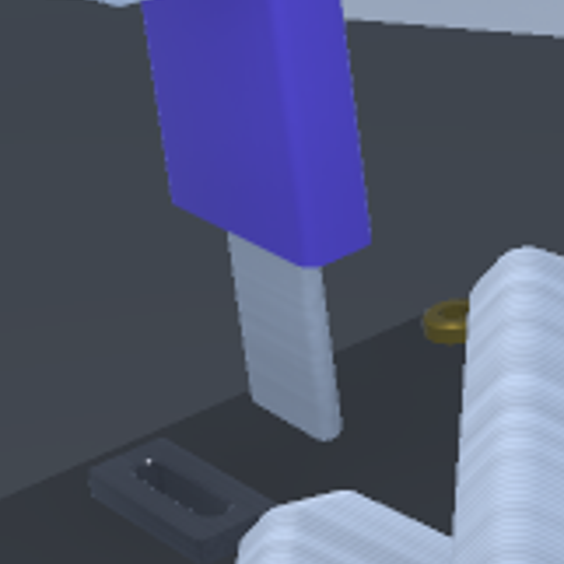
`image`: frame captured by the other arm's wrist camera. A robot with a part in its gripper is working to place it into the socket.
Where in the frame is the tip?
(296, 415)
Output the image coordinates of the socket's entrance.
(180, 486)
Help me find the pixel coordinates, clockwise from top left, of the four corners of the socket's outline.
(127, 469), (154, 457), (235, 505), (207, 518)
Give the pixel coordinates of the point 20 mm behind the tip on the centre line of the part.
(268, 217)
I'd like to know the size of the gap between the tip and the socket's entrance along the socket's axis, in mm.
1.6
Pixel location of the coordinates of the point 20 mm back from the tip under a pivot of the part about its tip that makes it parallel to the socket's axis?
(276, 212)
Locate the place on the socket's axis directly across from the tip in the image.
(178, 470)
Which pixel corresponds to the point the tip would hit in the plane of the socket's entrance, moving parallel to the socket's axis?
(298, 431)
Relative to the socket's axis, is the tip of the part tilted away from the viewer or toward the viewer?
away
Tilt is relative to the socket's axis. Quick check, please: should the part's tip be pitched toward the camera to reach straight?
Yes
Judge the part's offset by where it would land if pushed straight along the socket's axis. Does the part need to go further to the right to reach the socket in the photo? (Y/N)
N
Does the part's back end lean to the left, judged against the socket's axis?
yes
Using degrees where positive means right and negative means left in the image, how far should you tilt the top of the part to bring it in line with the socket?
2°
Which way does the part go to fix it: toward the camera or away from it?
Toward the camera, 7.0 mm.
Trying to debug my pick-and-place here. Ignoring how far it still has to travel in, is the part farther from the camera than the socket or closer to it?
Farther
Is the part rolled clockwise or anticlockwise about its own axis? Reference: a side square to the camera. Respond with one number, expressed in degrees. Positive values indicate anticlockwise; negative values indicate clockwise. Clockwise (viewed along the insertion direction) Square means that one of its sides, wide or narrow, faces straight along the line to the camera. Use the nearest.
+31
